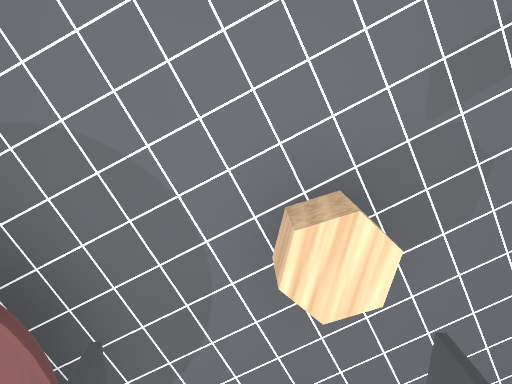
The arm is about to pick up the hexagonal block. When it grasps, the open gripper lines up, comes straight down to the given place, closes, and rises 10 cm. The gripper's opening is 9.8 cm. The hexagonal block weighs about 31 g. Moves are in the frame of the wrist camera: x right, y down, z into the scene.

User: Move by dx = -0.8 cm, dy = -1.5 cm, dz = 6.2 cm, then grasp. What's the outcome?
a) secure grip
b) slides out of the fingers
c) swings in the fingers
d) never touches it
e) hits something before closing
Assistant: e
